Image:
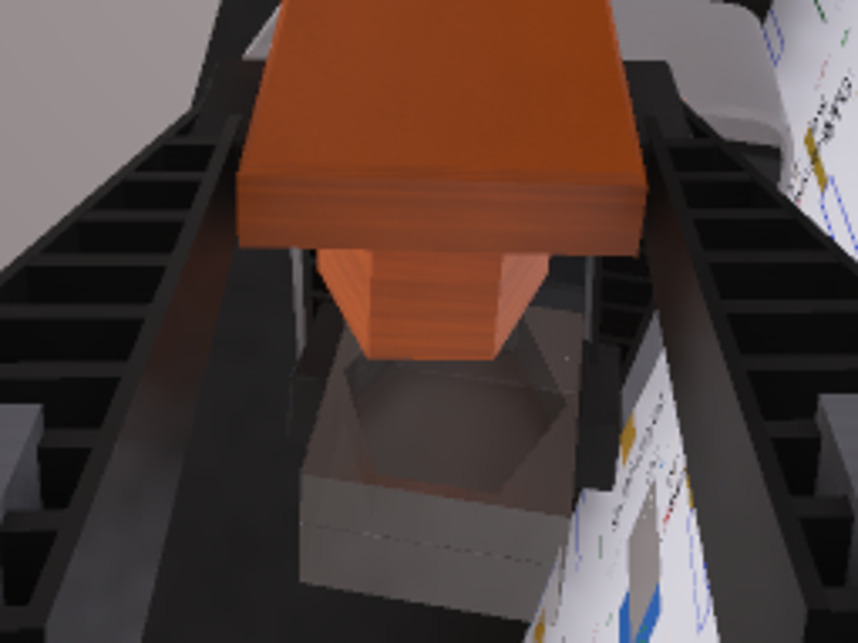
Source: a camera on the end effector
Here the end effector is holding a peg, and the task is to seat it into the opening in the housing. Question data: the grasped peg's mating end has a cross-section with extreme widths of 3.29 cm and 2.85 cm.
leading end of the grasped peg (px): (433, 271)
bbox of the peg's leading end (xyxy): [323, 195, 541, 360]
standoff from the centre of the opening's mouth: 30.1 mm
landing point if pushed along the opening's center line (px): (423, 420)
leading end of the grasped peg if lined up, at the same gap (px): (466, 240)
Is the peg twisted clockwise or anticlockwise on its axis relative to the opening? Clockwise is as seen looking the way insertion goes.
anticlockwise
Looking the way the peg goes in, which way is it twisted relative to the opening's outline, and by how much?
Counterclockwise, 8.7°
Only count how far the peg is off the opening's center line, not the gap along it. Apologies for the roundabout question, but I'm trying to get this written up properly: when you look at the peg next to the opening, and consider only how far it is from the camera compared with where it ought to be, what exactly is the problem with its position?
It's too close to the camera
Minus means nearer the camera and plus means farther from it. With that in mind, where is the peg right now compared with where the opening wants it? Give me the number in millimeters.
-5.9 mm
